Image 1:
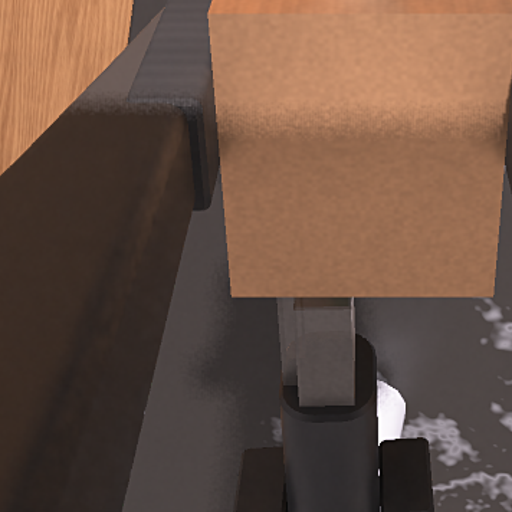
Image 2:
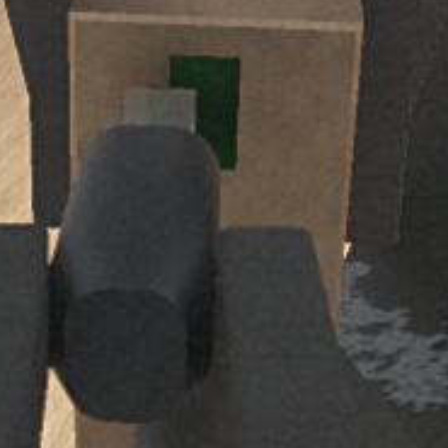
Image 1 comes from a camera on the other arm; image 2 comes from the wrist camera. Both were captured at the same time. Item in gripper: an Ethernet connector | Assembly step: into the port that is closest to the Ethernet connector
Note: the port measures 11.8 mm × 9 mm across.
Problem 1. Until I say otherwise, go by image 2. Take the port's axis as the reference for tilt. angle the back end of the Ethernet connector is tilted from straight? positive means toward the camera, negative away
+4°

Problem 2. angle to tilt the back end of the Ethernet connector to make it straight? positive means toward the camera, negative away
-4°

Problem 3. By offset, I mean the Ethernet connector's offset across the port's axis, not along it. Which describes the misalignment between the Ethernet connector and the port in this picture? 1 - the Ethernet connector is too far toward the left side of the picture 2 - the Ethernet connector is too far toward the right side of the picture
1

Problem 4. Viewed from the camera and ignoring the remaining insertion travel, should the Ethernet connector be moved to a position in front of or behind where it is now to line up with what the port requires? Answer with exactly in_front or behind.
in_front
